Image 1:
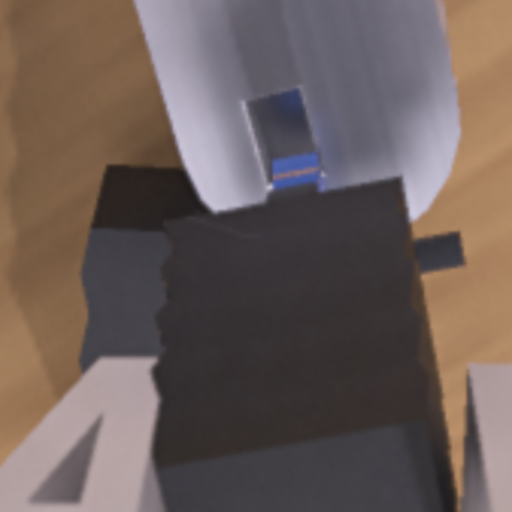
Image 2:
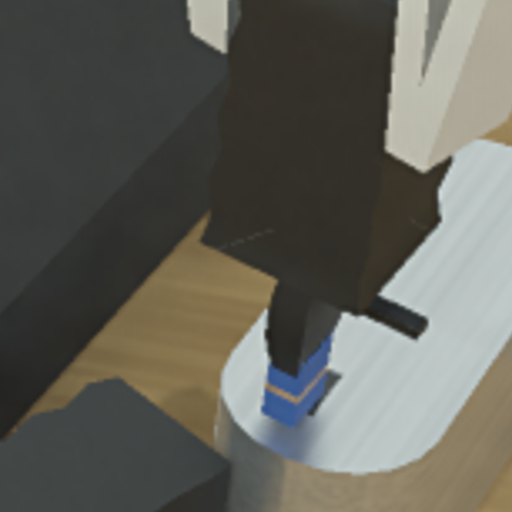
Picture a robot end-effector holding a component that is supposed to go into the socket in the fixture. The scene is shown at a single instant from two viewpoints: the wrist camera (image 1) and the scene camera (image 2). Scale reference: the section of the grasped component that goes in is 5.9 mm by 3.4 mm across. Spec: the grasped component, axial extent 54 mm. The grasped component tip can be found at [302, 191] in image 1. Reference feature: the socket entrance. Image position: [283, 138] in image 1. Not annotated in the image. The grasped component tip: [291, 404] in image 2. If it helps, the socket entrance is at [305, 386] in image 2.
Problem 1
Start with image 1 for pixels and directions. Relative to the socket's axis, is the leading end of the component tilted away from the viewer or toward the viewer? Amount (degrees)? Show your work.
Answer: Leading end at [302, 191]
30 mm back along its center line: [308, 367]
If it were straight, that would be at [295, 358]
The difference has a component of 9.3 px away from the viewer
At about 14.43 px/mm, that's 9.3 / 14.43 = 0.6 mm
Its rear end leans asin(0.6 / 30) = 1° that way, so its leading end points toward the viewer
=> Toward, 1°
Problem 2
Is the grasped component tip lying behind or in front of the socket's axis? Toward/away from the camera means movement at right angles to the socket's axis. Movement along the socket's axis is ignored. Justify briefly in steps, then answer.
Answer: Image 1: leading end at [302, 191], socket at [283, 138]
Image 2: leading end at [291, 404], socket at [305, 386]
Let g be the gap along the axis, d the offset away from image 1's camera, and s the offset to the right in image 1
s ≈ 1.6 mm
In image 1 it looks 3.9 mm out along the axis: 0.33 g + 0.95 d - 0.01 s = 3.9
In image 2 it looks -1.9 mm out along the axis: 0.76 g - 0.53 d - 0.38 s = -1.9
Solving: g = 0.9 mm, d = 3.8 mm
=> Behind
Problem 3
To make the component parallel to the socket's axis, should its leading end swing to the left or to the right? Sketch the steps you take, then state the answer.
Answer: Leading end at [302, 191]
30 mm back along its center line: [308, 367]
If it were straight, that would be at [295, 358]
The difference has a component of 13.5 px to the right
At about 15.73 px/mm, that's 13.5 / 15.73 = 0.9 mm
Its rear end leans asin(0.9 / 30) = 2° that way, so its leading end points to the left
=> Right
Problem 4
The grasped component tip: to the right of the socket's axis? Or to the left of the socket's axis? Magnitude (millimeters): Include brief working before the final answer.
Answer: Leading end at [302, 191], socket at [283, 138]
Gap along the axis ≈ 0.9 mm
Pushed straight in, it lands at [302, 187]
Its miss has a component of 20.8 px to the right
Scale that way ≈ 13.36 px/mm
Offset = 20.8 / 13.36 = 1.6 mm
=> Right, 1.6 mm
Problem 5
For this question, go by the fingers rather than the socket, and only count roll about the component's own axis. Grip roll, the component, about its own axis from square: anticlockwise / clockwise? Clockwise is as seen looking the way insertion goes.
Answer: Anticlockwise
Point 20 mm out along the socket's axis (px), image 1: [277, 237]
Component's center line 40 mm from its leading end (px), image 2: [347, 70]
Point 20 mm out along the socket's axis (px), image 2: [331, 221]
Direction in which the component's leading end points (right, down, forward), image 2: [-0.02, 0.84, 0.53]
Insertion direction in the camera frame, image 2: [-0.02, 0.86, 0.50]
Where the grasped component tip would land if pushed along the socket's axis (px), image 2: [290, 411]
